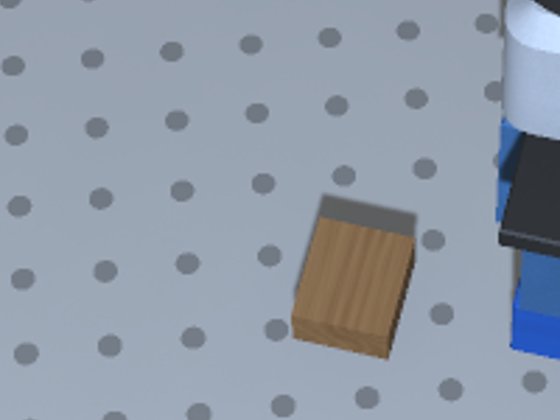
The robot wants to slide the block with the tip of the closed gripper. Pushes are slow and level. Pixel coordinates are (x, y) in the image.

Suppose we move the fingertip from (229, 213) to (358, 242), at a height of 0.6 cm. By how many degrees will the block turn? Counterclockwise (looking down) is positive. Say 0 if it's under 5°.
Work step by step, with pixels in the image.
In the image, it goes mostly right.
The center of mass is at (354, 288).
The push's line passes above the center of mass.
Pushing right, above the center of mass, turns it clockwise.
Answer: -52
